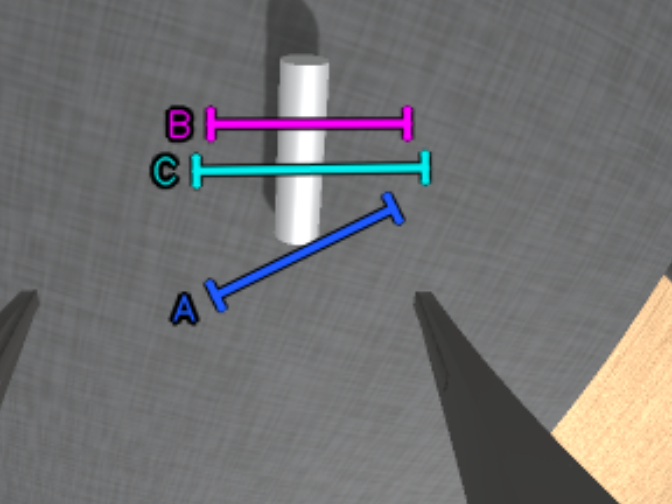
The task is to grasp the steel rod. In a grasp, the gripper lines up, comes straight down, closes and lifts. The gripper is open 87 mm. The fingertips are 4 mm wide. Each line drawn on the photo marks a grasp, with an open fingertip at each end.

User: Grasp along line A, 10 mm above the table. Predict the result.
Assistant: The fingers miss it, and close on air.
